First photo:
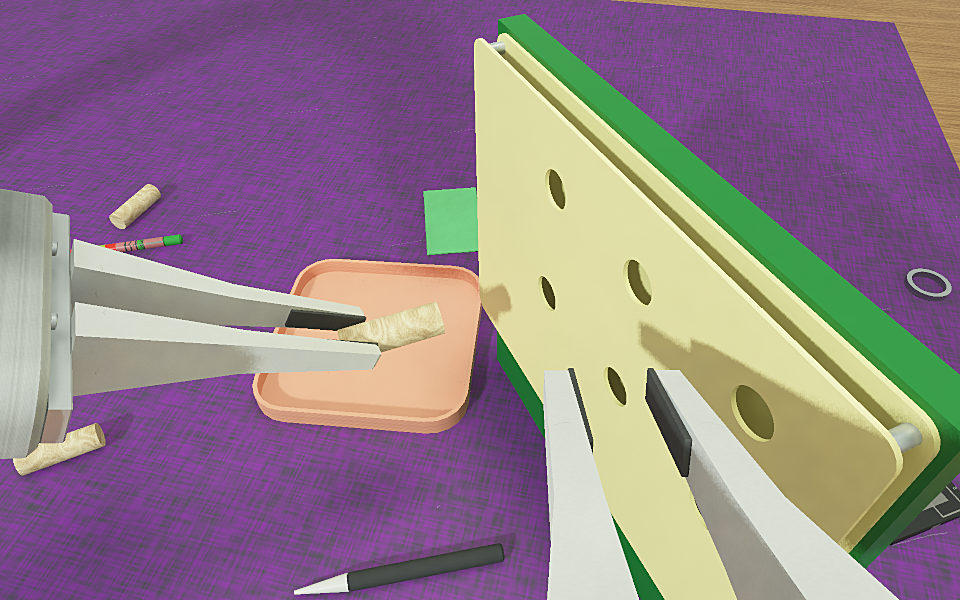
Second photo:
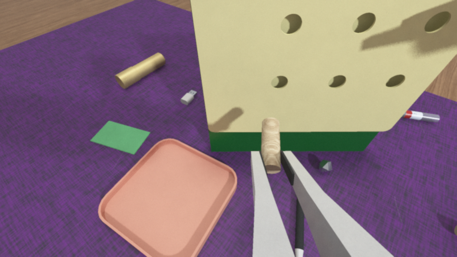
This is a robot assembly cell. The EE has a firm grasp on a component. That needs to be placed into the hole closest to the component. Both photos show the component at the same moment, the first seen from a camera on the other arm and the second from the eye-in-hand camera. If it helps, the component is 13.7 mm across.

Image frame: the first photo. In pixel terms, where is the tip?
[440, 317]
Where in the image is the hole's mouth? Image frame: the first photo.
[546, 293]
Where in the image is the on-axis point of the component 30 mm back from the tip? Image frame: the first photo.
[368, 338]
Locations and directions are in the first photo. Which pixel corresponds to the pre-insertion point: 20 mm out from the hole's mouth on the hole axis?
[502, 308]
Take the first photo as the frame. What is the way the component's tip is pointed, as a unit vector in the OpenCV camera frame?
[0.95, -0.28, 0.15]
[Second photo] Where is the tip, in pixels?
[270, 122]
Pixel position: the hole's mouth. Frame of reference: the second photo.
[279, 82]
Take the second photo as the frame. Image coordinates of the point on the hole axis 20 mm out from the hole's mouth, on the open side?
[282, 97]
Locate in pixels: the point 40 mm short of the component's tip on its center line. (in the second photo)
[270, 168]
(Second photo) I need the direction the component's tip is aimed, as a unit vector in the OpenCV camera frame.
[0.11, -0.81, 0.58]
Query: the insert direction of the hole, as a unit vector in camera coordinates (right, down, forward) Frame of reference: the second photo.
[0.01, -0.77, 0.64]
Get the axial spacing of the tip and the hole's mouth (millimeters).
42.5 mm
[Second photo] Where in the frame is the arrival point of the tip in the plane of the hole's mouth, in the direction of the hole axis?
[265, 88]
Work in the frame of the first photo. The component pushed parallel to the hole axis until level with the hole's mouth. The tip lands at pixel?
[532, 286]
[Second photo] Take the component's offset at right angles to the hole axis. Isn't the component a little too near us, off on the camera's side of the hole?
No
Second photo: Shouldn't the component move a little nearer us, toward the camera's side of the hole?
Yes
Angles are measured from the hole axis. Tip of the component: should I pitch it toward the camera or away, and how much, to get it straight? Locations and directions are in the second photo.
Away, 2.2°
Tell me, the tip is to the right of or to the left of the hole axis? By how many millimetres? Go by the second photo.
left, 13.6 mm
